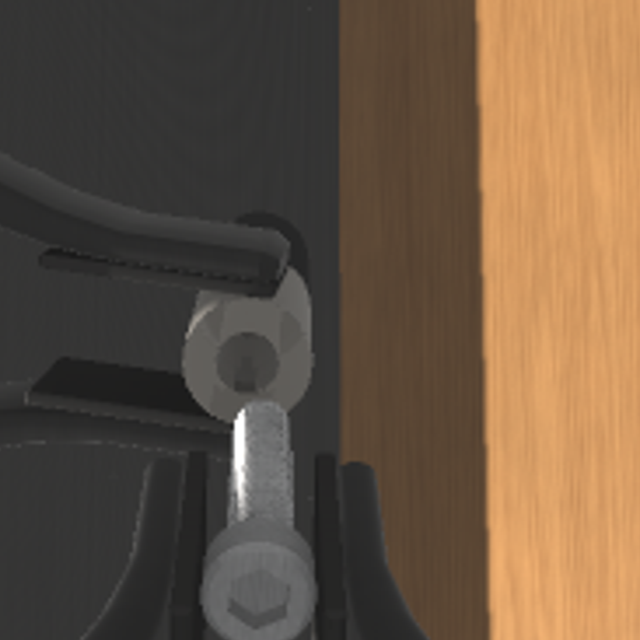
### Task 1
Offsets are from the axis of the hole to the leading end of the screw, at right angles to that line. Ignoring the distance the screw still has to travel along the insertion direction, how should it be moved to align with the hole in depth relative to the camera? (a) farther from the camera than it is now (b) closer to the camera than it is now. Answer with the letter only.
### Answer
b
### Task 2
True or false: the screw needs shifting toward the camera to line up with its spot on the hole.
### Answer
True
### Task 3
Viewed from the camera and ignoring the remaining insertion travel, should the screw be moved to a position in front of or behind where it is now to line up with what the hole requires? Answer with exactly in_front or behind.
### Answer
in_front
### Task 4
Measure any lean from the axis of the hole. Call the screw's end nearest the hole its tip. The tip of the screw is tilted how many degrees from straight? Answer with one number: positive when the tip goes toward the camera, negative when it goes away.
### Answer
+2°
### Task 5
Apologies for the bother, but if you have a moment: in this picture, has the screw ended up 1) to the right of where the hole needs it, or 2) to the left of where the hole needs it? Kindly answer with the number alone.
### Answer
1
